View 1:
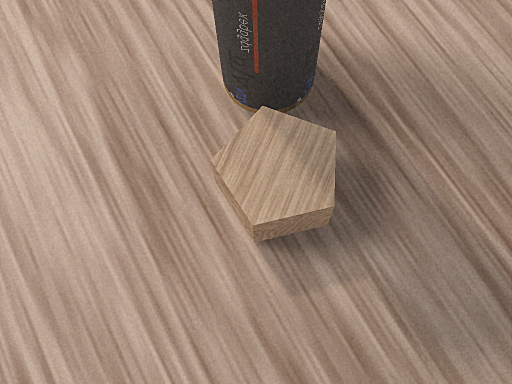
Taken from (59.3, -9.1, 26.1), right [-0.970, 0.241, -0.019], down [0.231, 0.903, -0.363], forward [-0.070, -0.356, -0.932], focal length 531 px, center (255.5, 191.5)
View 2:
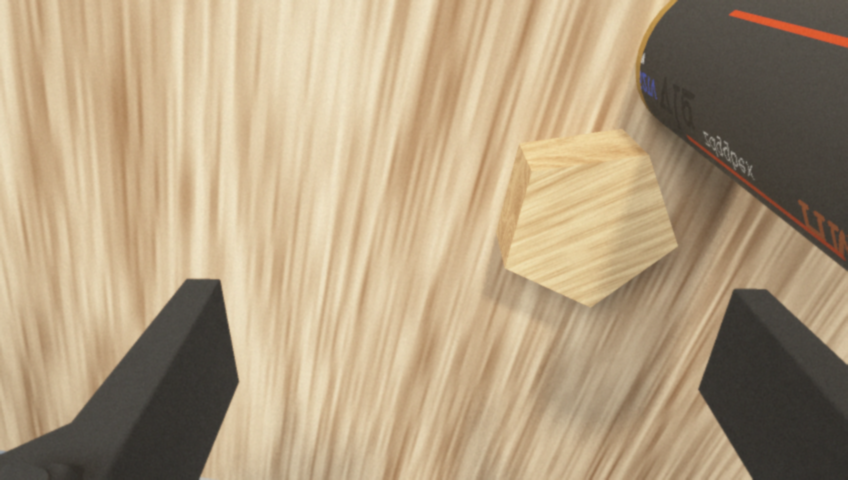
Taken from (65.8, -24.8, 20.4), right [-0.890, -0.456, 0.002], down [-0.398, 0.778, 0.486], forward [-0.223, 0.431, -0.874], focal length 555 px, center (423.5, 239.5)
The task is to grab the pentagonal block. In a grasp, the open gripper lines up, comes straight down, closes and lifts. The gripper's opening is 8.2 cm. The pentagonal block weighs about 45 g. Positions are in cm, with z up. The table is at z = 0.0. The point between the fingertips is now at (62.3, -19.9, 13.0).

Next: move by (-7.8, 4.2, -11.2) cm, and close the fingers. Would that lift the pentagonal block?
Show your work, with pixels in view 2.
Open fingertips: (466, 301) and (665, 305)
Their height above the table: 1.7 cm
Way in: clear.
The fingers overlap it by 1.1 cm from their tips.
They meet a corner or a slope.
That's too steep for friction to hold.
Answer: No.

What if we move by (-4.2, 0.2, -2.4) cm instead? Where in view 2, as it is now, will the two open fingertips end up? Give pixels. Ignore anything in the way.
(442, 338) and (804, 344)

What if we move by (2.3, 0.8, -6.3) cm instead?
(208, 173) and (516, 179)
